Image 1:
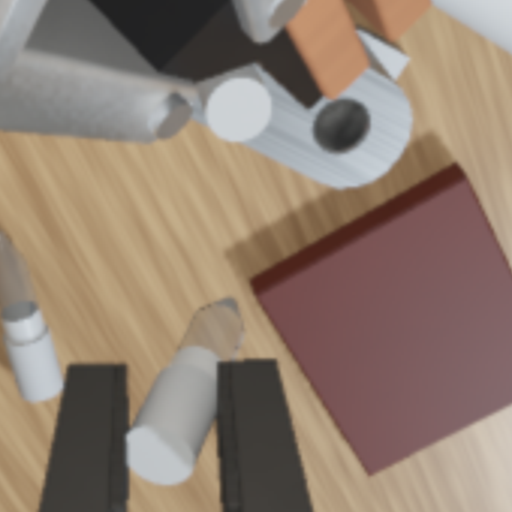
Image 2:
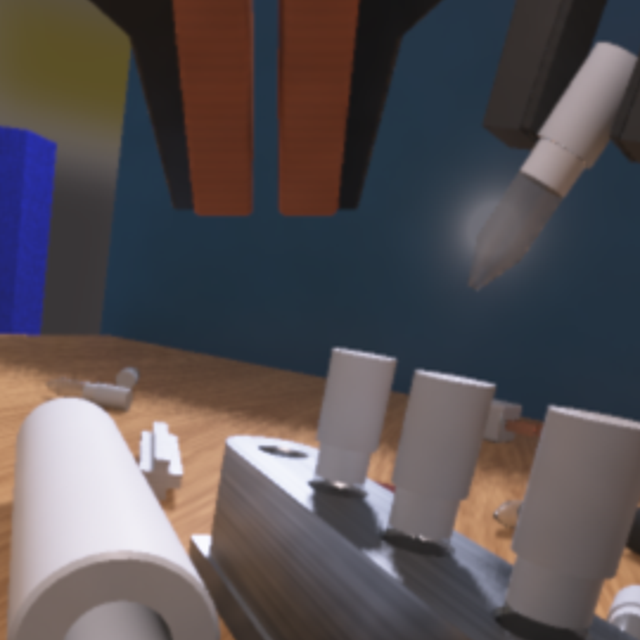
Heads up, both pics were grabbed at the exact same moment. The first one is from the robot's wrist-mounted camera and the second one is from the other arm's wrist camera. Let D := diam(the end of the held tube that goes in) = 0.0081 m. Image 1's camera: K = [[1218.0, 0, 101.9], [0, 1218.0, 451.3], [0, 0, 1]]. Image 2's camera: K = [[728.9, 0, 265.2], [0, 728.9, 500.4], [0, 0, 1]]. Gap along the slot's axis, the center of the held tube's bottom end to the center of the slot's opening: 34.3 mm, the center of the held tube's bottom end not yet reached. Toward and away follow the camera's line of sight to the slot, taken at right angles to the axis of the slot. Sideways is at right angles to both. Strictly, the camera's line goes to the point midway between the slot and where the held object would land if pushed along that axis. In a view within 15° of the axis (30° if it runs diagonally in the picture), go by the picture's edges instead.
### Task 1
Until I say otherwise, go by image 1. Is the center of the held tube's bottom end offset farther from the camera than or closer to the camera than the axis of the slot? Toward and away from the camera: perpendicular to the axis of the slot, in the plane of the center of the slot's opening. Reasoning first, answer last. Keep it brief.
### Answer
Image 1: tip at (230, 301), slot at (341, 126)
Image 2: tip at (472, 287), slot at (283, 452)
Let g be the gap along the axis, d the offset away from image 1's camera, and s the offset to the right in image 1
s ≈ -26.6 mm
In image 1 it looks 13.1 mm out along the axis: 0.43 g + 0.9 d + 0.13 s = 13.1
In image 2 it looks 32.9 mm out along the axis: 0.98 g + 0.18 d + 0.04 s = 32.9
Solving: g = 34.3 mm, d = 2.0 mm
=> Farther

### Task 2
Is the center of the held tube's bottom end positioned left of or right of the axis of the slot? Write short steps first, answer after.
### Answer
Tip at (230, 301), slot at (341, 126)
Gap along the axis ≈ 34.3 mm
Pushed straight in, it lands at (201, 205)
Its miss has a component of 159.8 px left
Scale that way ≈ 6.0 px/mm
Offset = 159.8 / 6.0 = 26.6 mm
=> Left
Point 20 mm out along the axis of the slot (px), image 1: (369, 174)
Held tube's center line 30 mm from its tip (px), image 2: (591, 110)
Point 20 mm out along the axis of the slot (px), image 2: (302, 344)
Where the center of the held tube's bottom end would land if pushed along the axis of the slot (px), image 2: (426, 481)
